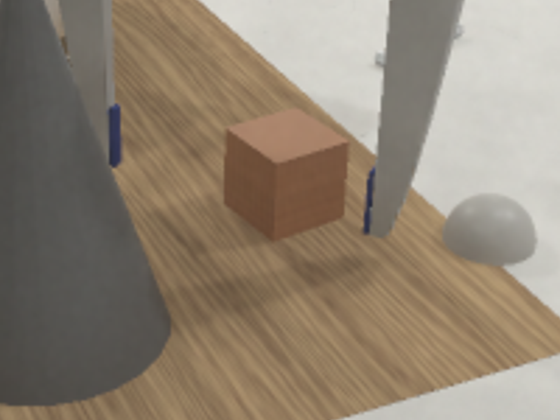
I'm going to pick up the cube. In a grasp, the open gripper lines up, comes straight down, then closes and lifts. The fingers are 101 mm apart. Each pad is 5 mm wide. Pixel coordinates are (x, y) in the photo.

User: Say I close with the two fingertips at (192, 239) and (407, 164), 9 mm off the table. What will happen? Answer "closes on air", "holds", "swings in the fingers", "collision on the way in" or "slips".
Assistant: holds
